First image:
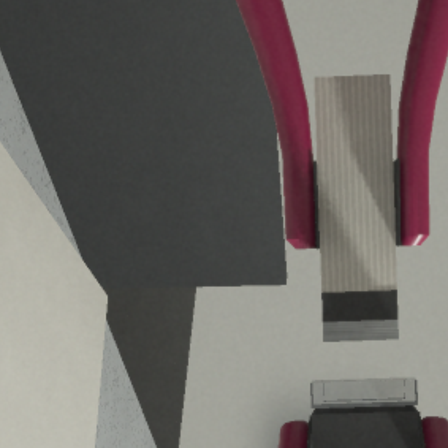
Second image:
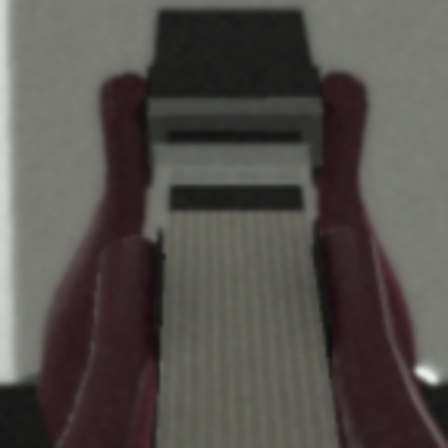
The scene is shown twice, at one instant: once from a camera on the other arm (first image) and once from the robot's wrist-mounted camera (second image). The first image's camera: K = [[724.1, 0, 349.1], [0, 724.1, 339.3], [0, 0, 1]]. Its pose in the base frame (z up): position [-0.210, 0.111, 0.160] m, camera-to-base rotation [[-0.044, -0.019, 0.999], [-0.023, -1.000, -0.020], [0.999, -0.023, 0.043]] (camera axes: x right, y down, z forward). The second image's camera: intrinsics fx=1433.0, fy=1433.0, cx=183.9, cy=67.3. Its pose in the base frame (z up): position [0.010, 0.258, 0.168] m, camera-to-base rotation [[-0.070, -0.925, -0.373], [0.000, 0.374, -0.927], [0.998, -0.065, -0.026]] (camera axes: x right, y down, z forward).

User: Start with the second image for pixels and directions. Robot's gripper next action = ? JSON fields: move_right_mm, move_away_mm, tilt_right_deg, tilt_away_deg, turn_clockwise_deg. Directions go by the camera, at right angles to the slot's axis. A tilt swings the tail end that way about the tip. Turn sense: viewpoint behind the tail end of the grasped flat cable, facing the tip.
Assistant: {"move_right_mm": 0.3, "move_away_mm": -0.2, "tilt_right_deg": 0, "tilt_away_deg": 0, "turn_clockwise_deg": 0}
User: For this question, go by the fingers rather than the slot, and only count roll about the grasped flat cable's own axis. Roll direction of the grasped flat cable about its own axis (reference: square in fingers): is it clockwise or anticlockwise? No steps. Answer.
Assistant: clockwise
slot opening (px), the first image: (363,380)
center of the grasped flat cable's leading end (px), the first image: (361,340)
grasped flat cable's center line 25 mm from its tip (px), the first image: (356,216)
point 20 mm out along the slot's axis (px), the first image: (360,281)
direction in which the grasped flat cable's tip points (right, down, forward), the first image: [0.03, 1.00, 0.03]
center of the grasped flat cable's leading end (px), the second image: (234,172)
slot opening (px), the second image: (235,140)
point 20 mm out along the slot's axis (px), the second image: (239,220)
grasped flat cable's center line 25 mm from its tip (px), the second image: (240,284)
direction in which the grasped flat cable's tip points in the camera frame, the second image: [0.01, -0.39, 0.92]
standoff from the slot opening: 8.1 mm
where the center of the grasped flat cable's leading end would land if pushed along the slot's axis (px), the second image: (233,142)
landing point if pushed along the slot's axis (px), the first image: (362,380)
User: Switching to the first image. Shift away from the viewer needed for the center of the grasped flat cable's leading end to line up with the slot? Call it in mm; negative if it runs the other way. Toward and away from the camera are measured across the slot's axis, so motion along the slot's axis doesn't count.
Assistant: +0.2
